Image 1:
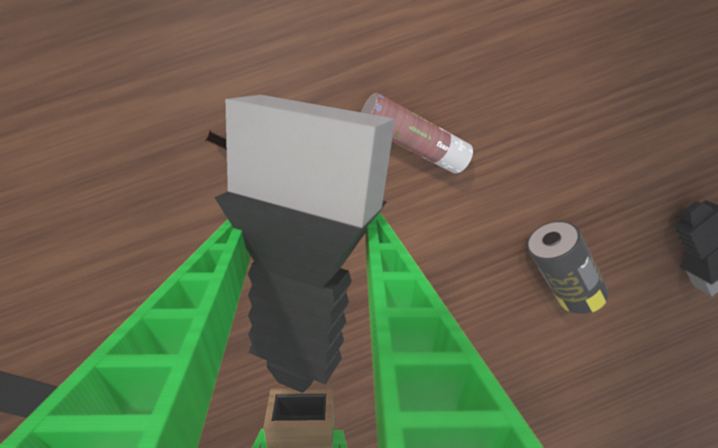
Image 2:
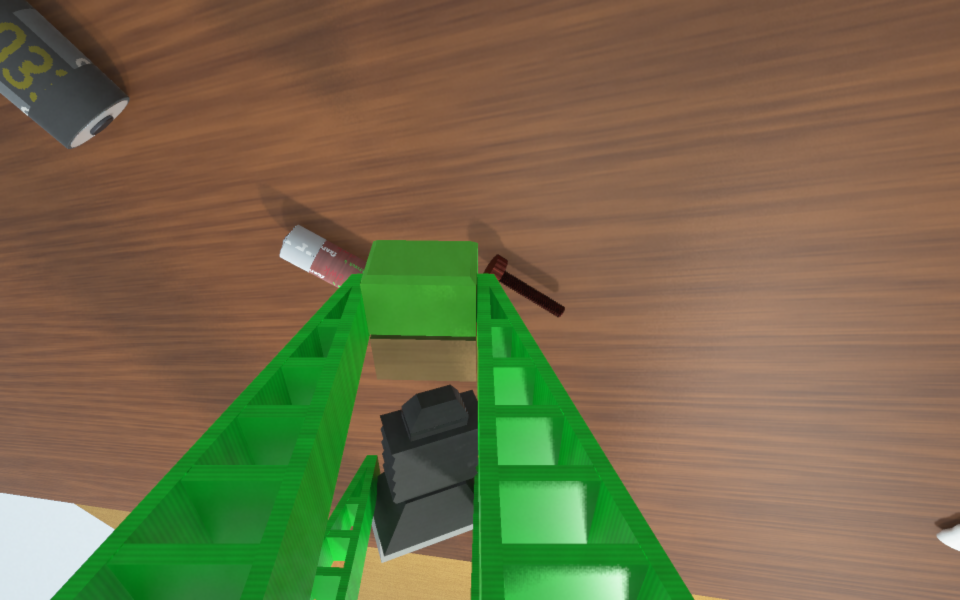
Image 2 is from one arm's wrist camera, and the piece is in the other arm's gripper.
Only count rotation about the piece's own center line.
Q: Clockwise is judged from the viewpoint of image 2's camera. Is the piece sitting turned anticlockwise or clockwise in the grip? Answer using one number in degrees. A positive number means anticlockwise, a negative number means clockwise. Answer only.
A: 23
